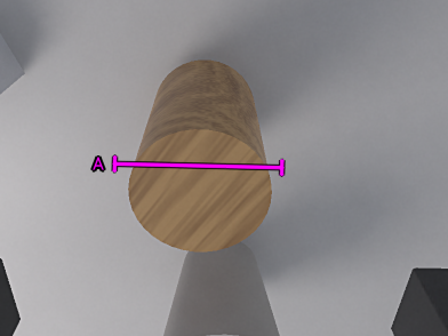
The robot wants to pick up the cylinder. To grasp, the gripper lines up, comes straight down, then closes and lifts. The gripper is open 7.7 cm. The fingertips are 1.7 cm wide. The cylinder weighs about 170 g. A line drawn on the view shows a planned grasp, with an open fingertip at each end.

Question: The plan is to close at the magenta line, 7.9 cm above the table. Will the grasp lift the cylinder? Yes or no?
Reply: Yes
